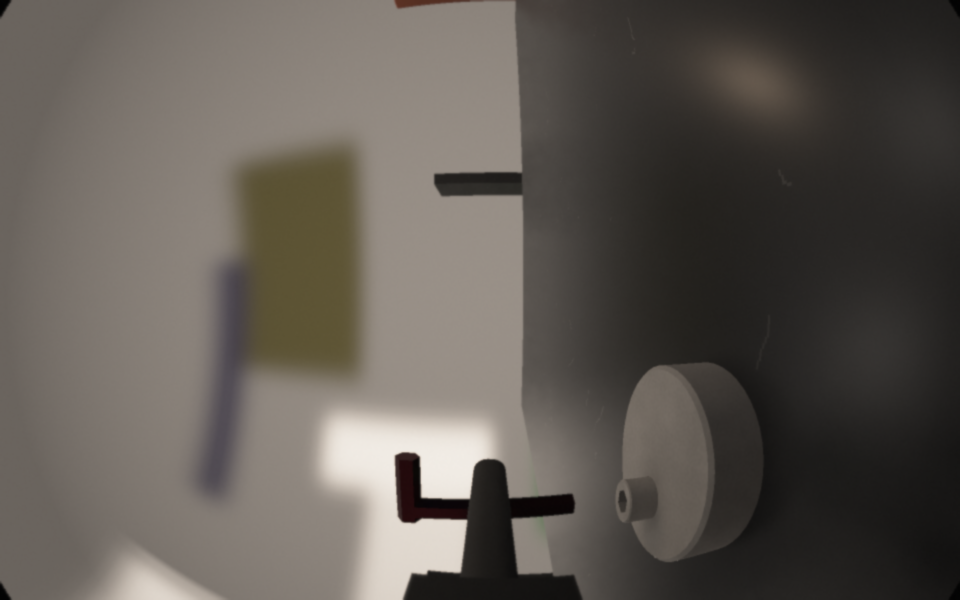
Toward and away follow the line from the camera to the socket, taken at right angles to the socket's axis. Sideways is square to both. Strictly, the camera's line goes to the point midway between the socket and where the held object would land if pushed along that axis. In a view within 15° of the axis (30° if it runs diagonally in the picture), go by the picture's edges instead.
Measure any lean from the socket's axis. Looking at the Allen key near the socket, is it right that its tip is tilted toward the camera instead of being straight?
No

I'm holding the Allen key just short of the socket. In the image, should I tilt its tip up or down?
Down

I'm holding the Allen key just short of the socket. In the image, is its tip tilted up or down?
Up

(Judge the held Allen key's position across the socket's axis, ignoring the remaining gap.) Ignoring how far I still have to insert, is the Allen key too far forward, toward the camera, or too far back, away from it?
It's too far back.

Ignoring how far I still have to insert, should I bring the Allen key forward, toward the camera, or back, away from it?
I should bring it forward.

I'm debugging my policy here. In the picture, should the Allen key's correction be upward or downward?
Downward
